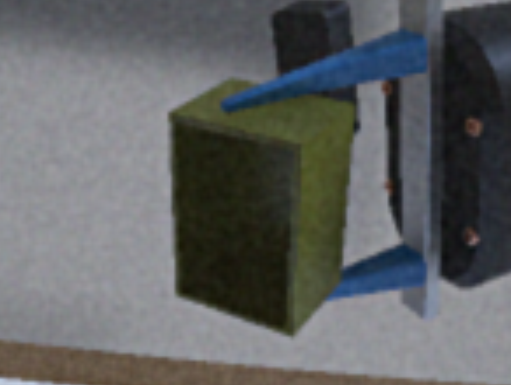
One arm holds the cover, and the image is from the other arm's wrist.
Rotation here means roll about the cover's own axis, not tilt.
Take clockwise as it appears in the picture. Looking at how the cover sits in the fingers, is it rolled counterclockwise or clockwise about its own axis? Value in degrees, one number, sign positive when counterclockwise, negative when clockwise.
-7
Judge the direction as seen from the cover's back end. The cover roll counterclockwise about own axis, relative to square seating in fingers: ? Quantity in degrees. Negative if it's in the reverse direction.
7
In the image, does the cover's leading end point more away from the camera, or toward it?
toward
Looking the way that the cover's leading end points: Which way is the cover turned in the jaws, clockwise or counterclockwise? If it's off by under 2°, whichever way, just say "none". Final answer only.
counterclockwise
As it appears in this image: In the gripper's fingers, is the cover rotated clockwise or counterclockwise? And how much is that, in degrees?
clockwise, 7°
